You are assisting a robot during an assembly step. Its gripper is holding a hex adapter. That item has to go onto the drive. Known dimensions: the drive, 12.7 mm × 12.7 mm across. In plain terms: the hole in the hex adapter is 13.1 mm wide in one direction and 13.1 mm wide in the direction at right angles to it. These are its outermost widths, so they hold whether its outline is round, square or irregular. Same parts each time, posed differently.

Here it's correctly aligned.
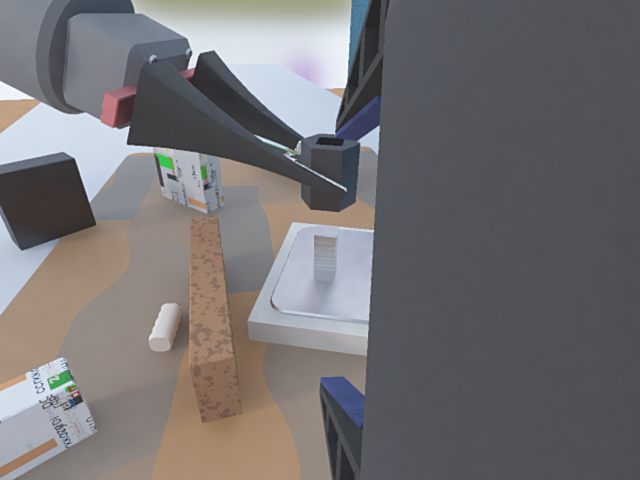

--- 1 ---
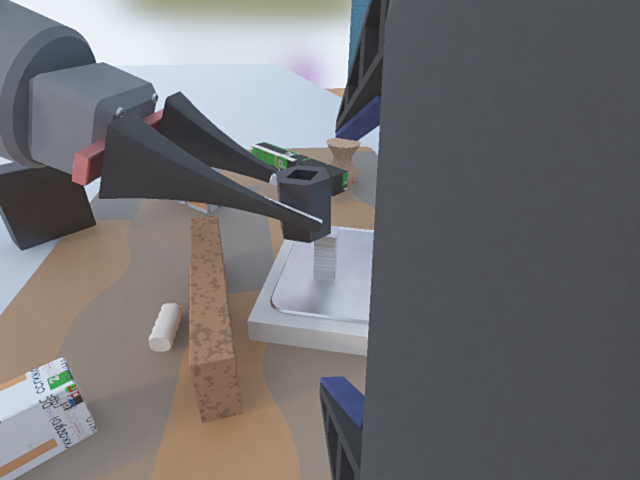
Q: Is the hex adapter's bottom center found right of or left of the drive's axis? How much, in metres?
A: 0.0120 m left
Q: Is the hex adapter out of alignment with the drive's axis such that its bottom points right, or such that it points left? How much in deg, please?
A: 3° right
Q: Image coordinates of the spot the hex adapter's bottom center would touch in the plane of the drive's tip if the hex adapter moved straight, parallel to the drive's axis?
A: (305, 234)

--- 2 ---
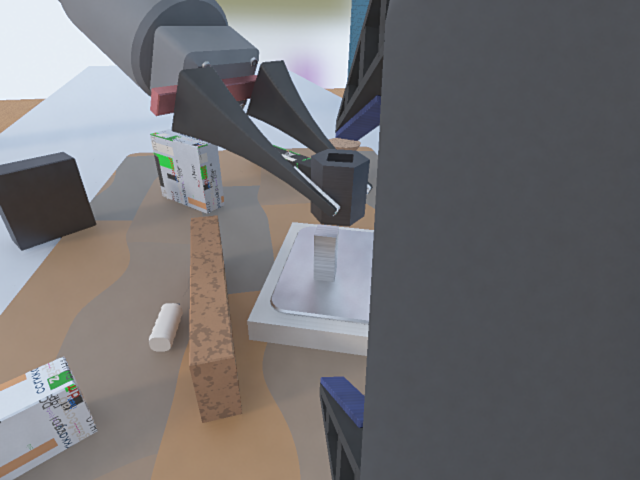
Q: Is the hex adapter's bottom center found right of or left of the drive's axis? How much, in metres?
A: 0.0053 m right
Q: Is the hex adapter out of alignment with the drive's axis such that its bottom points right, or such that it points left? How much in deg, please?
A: 0°
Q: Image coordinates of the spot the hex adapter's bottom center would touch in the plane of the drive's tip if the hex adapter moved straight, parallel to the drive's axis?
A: (336, 231)

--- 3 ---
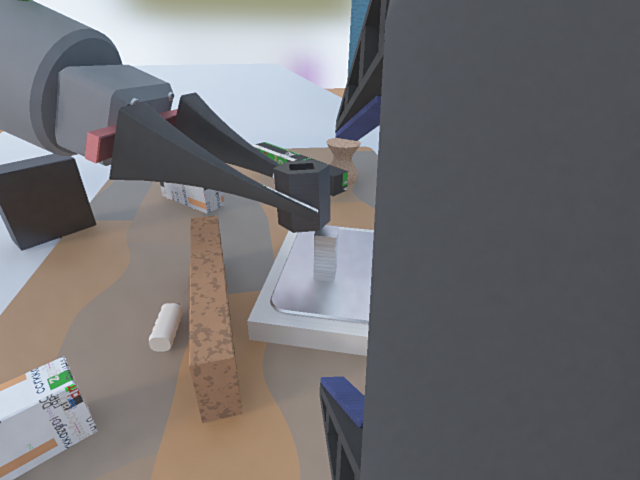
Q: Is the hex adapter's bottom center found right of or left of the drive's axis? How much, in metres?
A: 0.0126 m left
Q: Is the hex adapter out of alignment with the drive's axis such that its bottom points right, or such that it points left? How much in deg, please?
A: 3° right
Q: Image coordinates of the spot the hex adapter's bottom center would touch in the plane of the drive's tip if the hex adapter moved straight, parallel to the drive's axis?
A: (304, 227)

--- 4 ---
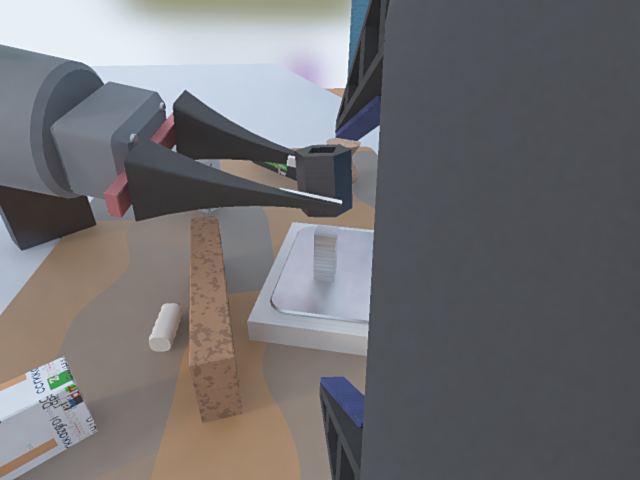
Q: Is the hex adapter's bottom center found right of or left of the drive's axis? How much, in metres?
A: 0.0011 m left
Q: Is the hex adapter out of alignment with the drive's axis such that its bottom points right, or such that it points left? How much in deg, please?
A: 5° right
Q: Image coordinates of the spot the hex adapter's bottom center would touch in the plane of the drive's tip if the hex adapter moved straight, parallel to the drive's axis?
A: (324, 228)

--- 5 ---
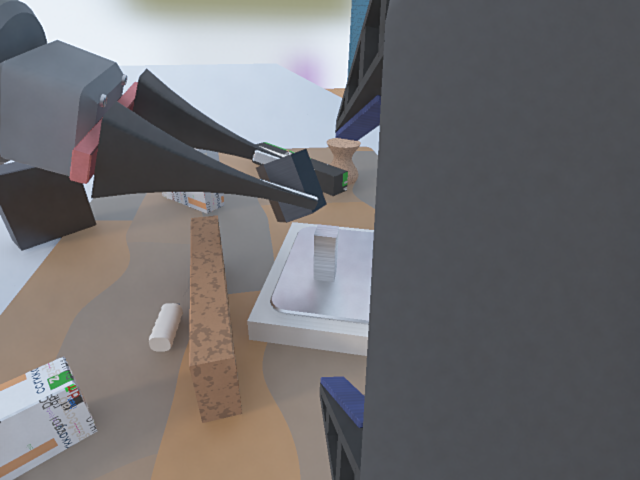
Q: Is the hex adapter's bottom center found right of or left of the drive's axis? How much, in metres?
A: 0.0140 m left
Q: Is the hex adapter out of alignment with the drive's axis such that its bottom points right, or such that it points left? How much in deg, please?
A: 22° right
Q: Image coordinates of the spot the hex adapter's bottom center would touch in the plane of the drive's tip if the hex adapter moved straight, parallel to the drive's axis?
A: (302, 228)

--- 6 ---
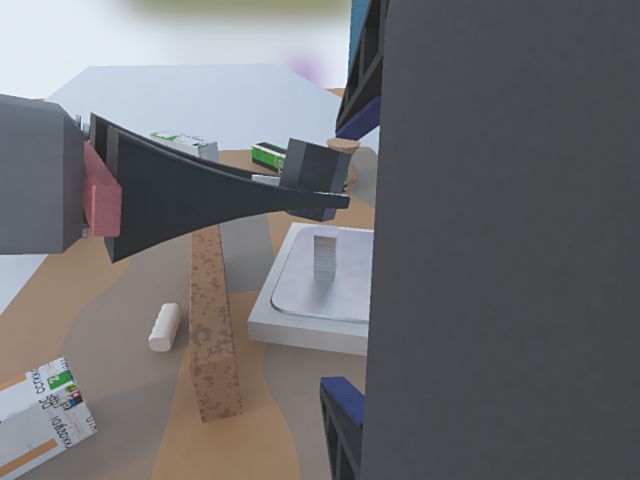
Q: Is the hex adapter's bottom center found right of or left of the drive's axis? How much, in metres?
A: 0.0118 m left
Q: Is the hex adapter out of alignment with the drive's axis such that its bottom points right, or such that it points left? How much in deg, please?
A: 13° left
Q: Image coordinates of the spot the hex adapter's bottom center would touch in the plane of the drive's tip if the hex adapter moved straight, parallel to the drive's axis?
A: (304, 252)

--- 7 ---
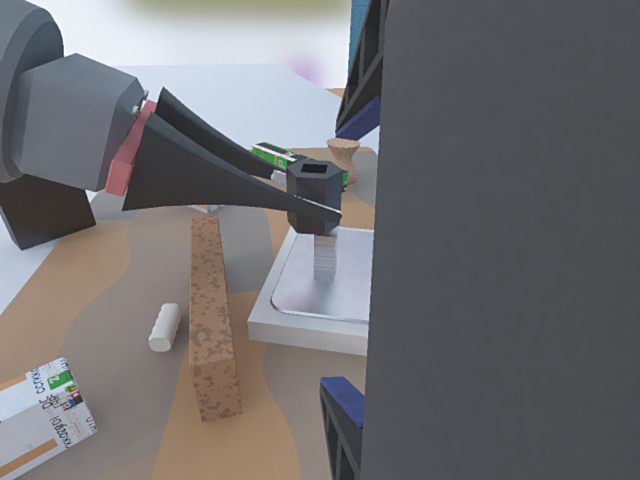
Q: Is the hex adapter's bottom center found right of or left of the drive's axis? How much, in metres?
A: 0.0076 m left
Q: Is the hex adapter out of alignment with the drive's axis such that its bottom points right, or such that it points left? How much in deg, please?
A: 0°
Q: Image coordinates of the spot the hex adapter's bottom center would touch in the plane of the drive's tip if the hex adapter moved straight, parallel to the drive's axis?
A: (313, 229)
